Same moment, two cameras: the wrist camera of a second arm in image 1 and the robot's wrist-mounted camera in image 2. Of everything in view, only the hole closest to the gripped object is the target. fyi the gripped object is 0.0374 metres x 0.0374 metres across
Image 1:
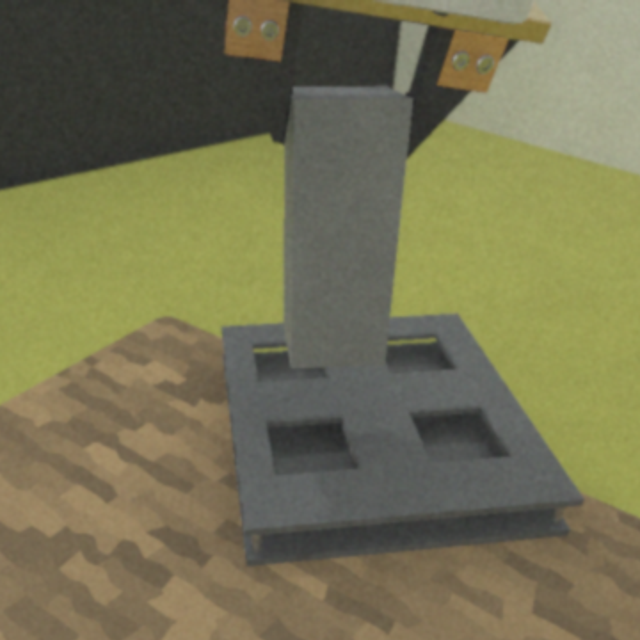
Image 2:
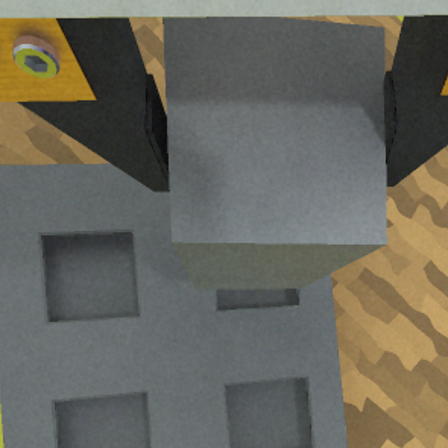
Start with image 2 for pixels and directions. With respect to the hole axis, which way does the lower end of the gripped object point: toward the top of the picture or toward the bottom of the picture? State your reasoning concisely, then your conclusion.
Lower end at (247, 236)
50 mm back along its center line: (259, 199)
If it were straight, that would be at (257, 177)
The difference has a component of 21.4 px toward the bottom of the picture
At about 3.83 px/mm, that's 21.4 / 3.83 = 5.6 mm
Its rear end leans asin(5.6 / 50) = 6° that way, so its lower end points toward the top of the picture
Answer: up

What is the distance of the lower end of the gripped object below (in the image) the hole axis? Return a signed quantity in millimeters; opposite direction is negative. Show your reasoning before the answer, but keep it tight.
Lower end at (247, 236), hole at (255, 267)
Gap along the axis ≈ 52.3 mm
Pushed straight in, it lands at (241, 270)
Its miss has a component of 4.1 px toward the bottom of the picture
Scale that way ≈ 2.14 px/mm
Offset = 4.1 / 2.14 = 1.9 mm
Answer: 1.9

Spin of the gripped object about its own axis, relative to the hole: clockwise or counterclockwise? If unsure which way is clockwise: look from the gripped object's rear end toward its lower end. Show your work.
Across its lower end, its midline runs from (193, 235) to (299, 236)
Matched to the hole, that would run from (193, 238) to (298, 233)
So it's rolled about 3° clockwise
Answer: clockwise

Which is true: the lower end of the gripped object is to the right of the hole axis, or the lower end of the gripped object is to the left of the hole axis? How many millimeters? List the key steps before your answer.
Lower end at (247, 236), hole at (255, 267)
Gap along the axis ≈ 52.3 mm
Pushed straight in, it lands at (241, 270)
Its miss has a component of 14.5 px left
Scale that way ≈ 2.18 px/mm
Offset = 14.5 / 2.18 = 6.7 mm
Answer: left, 6.7 mm

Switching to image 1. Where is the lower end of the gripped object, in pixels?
(331, 346)

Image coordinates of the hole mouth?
(310, 443)

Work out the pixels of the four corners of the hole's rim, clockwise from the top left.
(266, 421), (341, 415), (358, 467), (275, 474)

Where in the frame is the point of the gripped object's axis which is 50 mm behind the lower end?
(337, 224)

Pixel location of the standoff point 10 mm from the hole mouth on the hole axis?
(311, 426)

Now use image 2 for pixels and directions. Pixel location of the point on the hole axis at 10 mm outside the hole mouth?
(257, 261)

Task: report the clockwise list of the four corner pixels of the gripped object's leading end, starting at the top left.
(191, 180), (297, 184), (300, 288), (195, 289)

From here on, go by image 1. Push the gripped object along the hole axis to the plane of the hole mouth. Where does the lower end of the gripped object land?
(324, 440)
